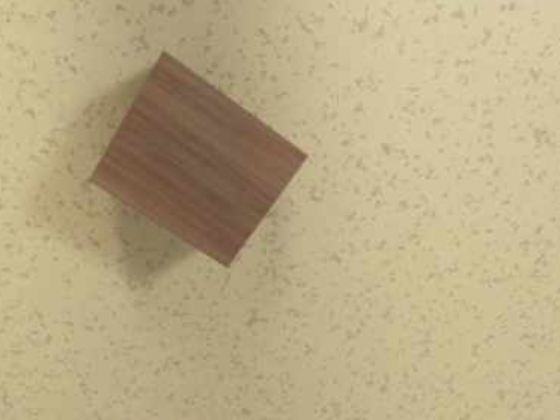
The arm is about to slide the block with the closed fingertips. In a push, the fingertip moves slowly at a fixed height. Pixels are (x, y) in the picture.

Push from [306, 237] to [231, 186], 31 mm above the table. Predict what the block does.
It slides along with almost no turn.
